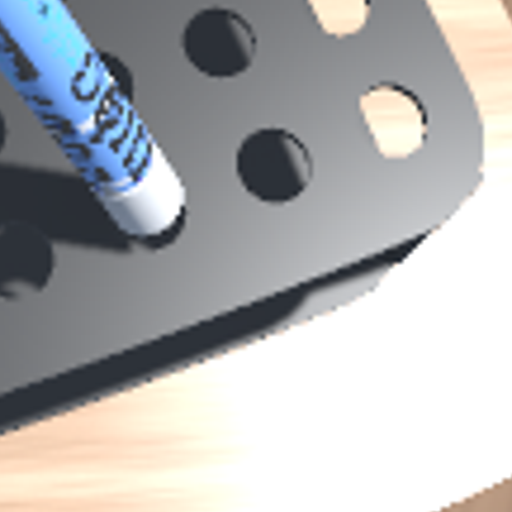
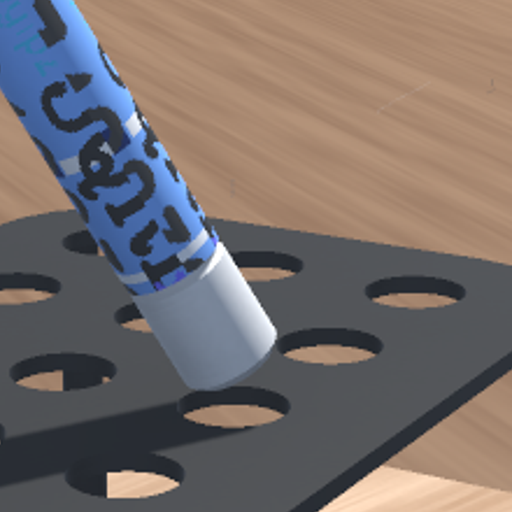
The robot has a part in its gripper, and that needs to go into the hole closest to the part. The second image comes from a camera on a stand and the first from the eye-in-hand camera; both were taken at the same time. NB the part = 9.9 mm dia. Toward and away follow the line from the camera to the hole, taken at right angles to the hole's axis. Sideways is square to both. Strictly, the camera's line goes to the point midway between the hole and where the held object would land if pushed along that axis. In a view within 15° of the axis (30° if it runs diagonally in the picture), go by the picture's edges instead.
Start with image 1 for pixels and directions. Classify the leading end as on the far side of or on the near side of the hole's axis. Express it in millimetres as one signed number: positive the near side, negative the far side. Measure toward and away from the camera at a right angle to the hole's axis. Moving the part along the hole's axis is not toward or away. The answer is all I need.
0
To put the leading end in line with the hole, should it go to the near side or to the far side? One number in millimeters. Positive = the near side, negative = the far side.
0
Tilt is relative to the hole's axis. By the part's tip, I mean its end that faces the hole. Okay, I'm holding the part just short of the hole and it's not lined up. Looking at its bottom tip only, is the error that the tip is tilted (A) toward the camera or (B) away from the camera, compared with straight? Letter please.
A
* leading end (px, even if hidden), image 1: (150, 205)
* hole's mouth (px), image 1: (147, 212)
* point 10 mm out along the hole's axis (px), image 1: (154, 189)
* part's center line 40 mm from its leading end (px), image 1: (24, 28)
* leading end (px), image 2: (235, 365)
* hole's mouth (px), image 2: (233, 405)
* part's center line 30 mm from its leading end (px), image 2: (73, 105)
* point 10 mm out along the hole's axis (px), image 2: (231, 305)
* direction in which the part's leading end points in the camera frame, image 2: [0.52, 0.82, 0.22]
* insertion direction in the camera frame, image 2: [0.05, 0.98, 0.21]
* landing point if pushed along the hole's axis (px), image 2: (236, 406)
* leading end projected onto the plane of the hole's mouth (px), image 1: (147, 215)
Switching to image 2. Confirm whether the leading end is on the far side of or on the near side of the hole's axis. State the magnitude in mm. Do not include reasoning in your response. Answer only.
0 mm
